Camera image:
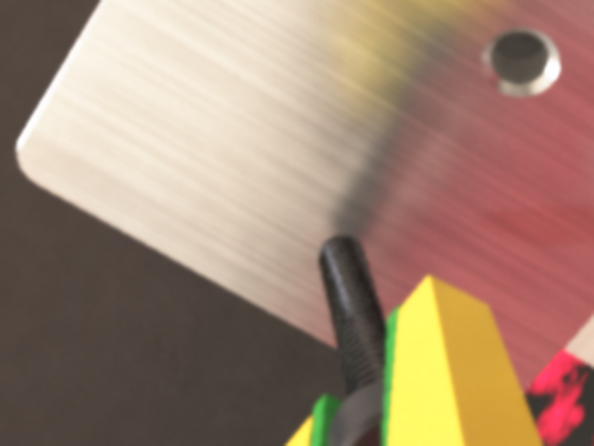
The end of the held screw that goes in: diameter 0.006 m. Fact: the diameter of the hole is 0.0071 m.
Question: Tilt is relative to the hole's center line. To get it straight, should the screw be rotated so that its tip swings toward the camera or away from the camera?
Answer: Toward the camera

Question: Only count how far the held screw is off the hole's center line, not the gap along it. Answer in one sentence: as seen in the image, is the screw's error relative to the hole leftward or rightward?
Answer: Its error is leftward.

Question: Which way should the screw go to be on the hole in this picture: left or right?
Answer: right

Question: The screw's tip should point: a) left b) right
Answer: b

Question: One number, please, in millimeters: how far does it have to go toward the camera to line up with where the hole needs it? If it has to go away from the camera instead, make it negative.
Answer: +28 mm

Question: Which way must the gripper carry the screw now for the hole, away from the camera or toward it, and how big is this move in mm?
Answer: Toward the camera, 28 mm.

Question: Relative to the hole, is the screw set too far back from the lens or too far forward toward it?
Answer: Too far back from the lens, 28 mm.
